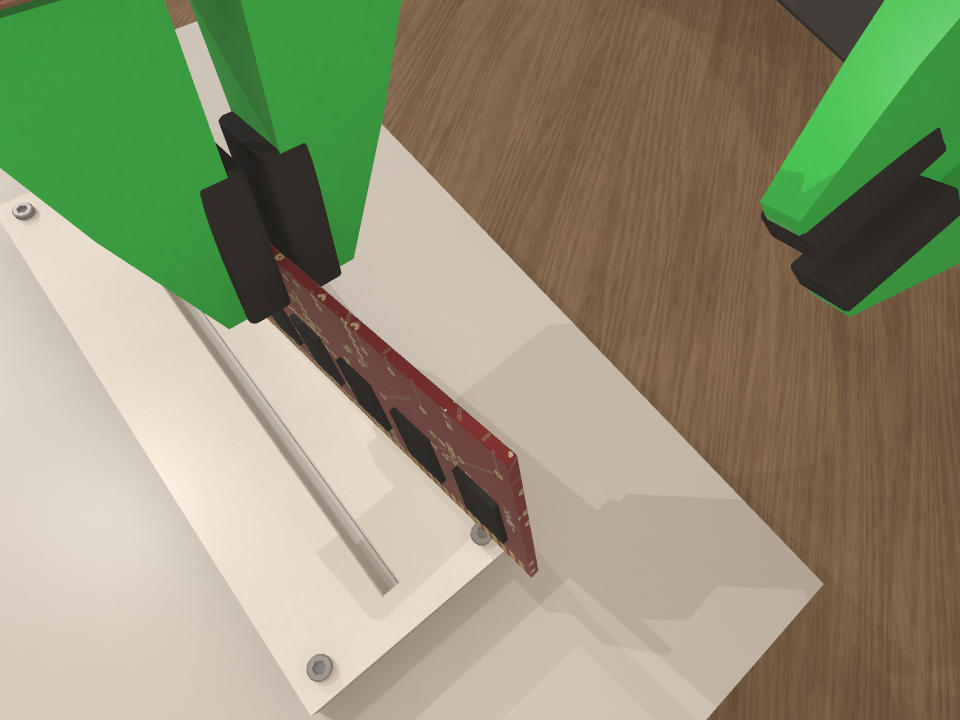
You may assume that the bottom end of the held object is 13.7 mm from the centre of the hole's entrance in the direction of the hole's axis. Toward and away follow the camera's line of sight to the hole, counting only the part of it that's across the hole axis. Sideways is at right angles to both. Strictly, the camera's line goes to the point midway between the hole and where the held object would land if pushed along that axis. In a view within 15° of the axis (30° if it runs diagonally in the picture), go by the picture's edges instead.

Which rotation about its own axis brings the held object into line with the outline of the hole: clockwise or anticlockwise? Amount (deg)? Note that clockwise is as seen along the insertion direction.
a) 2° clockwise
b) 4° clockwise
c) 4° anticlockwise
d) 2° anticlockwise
b
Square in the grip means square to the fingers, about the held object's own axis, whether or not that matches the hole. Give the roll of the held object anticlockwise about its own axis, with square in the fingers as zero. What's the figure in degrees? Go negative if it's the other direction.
1
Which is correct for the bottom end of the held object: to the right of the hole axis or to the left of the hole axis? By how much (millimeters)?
Right, 18.4 mm
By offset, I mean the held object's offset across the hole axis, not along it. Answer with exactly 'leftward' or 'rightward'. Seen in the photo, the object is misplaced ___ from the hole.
rightward
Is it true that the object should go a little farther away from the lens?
Yes
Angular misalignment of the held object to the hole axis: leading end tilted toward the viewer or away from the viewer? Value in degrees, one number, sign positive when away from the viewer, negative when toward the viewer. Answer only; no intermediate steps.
-14
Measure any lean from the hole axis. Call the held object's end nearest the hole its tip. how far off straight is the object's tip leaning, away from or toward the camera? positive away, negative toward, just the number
-14°
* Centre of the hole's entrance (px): (254, 397)
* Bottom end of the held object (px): (353, 397)
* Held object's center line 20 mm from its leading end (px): (319, 336)
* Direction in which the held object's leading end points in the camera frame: [0.13, 0.58, 0.81]
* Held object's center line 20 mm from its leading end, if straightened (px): (343, 352)
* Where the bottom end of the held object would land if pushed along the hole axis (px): (358, 421)
